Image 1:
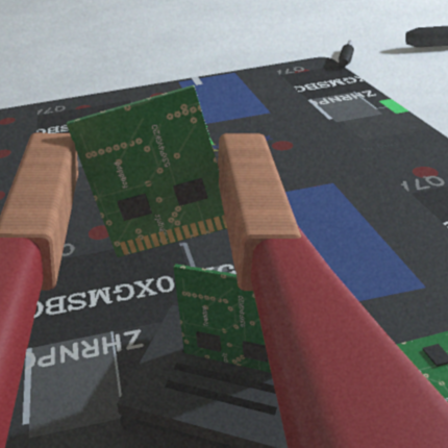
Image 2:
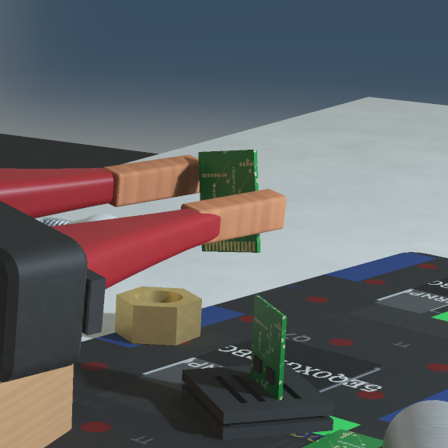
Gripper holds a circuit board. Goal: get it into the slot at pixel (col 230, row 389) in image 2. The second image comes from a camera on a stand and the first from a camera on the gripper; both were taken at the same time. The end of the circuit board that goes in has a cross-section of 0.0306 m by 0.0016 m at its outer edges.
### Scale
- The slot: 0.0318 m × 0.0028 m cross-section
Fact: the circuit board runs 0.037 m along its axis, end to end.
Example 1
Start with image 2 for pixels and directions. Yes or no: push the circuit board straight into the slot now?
No. Swing the circuit board's top 5 degrees to the right and 10 degrees toward the viewer, pivoting on its bottom. Twist it 23 degrees clockwise, as seen from its top. Move the circuit board 2.4 mm to the right and 6.9 mm toward the viewer. Then guide it straight in.
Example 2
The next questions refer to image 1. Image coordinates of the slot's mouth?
[219, 396]
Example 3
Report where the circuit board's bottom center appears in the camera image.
[176, 240]
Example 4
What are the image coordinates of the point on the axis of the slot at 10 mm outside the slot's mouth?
[216, 369]
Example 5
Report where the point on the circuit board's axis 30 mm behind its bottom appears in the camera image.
[139, 133]
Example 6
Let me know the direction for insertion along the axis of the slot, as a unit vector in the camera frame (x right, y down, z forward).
[0.12, 0.91, 0.40]
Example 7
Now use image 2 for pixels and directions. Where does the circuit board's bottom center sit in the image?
[230, 251]
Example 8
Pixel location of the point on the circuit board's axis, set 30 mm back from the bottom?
[227, 170]
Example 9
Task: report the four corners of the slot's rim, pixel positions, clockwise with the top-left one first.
[213, 376], [220, 376], [248, 402], [240, 403]
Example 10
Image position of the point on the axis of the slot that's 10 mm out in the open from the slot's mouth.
[231, 363]
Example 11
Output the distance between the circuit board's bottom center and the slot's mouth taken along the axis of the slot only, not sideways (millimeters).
50.5 mm
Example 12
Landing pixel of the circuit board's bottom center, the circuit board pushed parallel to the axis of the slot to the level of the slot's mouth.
[224, 383]
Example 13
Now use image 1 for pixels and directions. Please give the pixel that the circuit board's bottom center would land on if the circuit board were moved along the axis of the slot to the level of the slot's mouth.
[194, 390]
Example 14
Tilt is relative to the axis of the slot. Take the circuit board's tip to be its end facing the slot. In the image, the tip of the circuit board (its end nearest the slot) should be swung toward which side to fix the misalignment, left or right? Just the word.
left
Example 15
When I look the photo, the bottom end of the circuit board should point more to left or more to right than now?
left
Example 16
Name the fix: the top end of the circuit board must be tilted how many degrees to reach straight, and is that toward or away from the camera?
3 degrees toward the camera
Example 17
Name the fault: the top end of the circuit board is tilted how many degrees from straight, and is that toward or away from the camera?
3 degrees away from the camera
